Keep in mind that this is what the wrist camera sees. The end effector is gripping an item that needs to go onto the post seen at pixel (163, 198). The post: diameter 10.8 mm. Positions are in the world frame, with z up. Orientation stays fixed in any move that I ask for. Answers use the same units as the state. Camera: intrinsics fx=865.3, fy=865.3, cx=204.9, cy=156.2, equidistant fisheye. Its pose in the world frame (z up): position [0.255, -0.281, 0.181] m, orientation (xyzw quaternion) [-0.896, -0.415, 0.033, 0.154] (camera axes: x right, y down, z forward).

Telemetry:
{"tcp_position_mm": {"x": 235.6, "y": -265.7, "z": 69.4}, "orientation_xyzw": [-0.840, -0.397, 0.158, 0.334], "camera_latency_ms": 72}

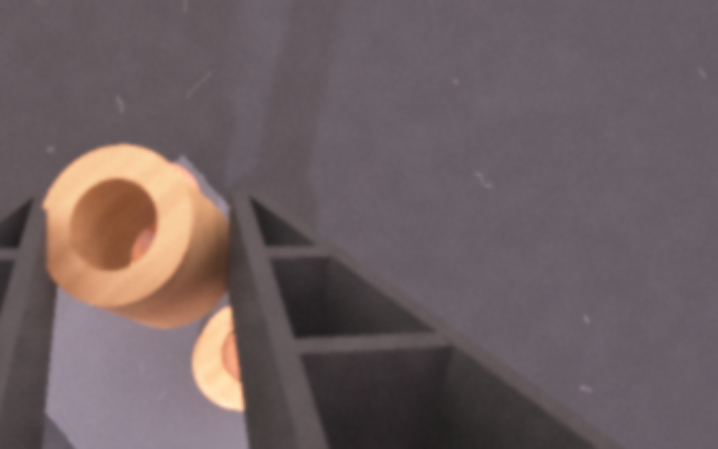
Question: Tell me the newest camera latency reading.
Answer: 72 ms
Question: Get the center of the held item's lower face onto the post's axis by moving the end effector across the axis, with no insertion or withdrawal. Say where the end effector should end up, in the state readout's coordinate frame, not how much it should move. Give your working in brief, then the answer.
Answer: Now at {"x": 235.6, "y": -265.7, "z": 69.4}
Move by {"x": -7.8, "y": 5.7, "z": 0.0}
x: 235.6 - 7.8 = 227.8
y: -265.7 + 5.7 = -260.0
z: 69.4 + 0.0 = 69.4
So: {"x": 227.8, "y": -260.0, "z": 69.4}
